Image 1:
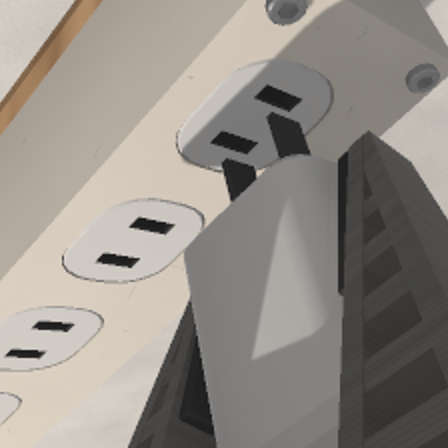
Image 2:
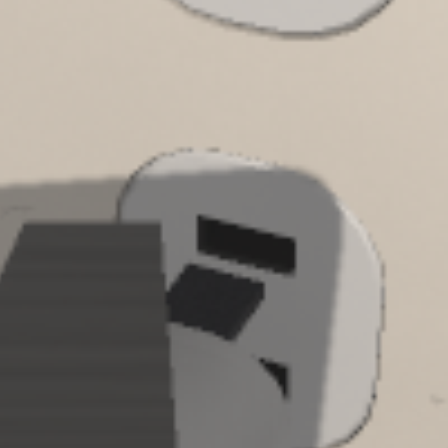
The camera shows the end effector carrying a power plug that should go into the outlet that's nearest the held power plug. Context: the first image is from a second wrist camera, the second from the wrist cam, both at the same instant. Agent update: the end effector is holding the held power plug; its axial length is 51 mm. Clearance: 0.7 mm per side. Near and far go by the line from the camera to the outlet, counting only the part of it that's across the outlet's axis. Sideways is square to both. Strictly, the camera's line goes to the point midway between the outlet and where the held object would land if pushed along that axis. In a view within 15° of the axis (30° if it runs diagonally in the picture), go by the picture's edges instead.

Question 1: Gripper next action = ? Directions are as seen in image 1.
It's lined up and straight, so slide it straight in.
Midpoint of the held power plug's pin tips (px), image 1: (259, 141)
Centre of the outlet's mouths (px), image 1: (256, 121)
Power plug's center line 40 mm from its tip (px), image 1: (326, 363)
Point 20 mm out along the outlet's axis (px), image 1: (284, 213)
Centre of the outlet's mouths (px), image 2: (243, 309)
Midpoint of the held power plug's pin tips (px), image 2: (226, 342)
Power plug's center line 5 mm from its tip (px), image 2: (201, 379)
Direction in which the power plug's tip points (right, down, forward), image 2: [0.41, -0.48, 0.78]
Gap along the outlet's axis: 4.8 mm
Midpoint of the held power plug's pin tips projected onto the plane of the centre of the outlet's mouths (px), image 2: (249, 309)
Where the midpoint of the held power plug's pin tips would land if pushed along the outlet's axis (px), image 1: (253, 121)
